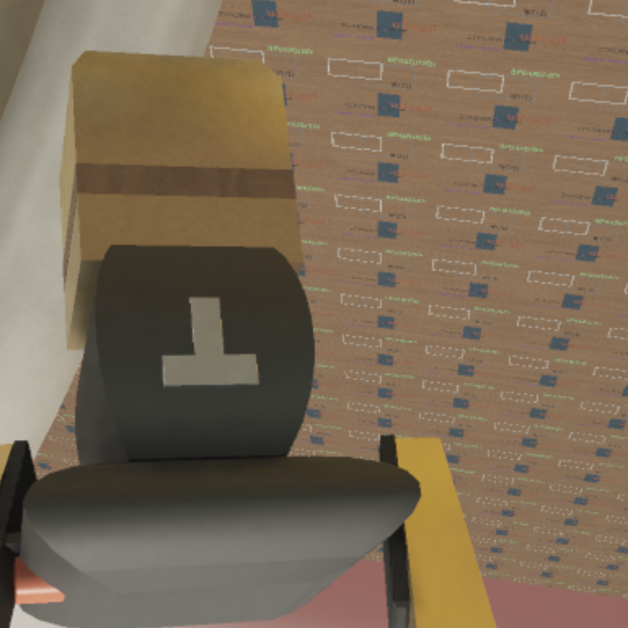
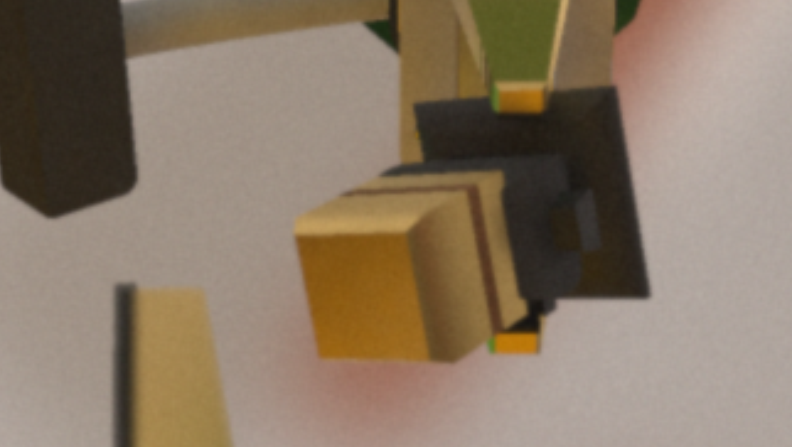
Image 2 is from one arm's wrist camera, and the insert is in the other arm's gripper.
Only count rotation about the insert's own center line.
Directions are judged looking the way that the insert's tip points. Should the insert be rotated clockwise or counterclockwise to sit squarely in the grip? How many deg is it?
Counterclockwise, 14.7°
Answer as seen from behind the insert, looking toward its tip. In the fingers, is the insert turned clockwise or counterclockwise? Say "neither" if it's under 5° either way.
Clockwise
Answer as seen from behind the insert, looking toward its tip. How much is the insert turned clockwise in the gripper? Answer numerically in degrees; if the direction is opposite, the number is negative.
14.7
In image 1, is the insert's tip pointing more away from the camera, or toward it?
Away
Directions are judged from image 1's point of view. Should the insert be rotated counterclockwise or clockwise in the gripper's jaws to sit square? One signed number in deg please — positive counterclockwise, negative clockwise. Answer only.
14.7
